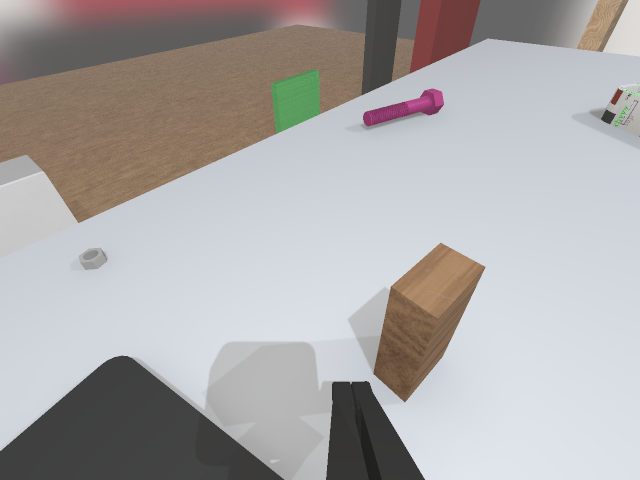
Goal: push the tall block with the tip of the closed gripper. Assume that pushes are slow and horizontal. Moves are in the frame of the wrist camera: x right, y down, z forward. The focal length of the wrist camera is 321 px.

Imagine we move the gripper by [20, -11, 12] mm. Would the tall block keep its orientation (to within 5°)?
Yes.

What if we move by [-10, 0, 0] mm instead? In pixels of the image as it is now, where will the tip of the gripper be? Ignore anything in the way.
[324, 399]

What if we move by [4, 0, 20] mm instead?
[356, 377]

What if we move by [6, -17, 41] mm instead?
[355, 326]
